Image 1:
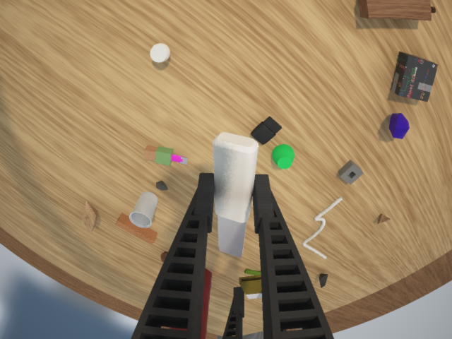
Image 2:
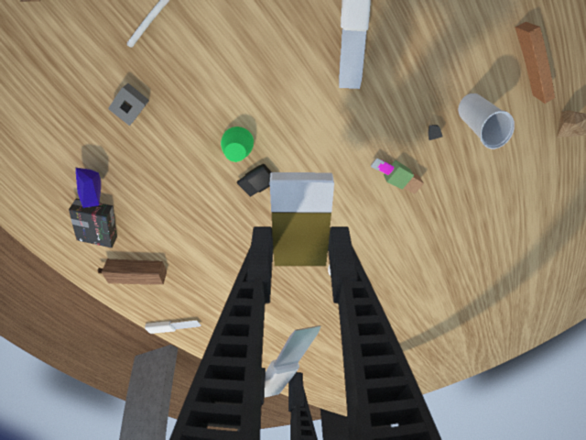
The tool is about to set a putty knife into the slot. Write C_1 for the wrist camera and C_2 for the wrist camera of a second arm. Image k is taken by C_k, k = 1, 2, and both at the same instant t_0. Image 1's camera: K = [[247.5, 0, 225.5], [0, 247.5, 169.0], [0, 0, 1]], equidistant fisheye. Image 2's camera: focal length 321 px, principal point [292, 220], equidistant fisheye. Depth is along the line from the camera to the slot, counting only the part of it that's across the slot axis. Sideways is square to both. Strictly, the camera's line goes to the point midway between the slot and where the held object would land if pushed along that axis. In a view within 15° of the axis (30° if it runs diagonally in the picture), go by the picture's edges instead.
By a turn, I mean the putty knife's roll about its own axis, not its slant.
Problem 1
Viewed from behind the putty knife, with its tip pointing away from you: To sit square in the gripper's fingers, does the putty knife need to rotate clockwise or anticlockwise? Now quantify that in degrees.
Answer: anticlockwise, 21°
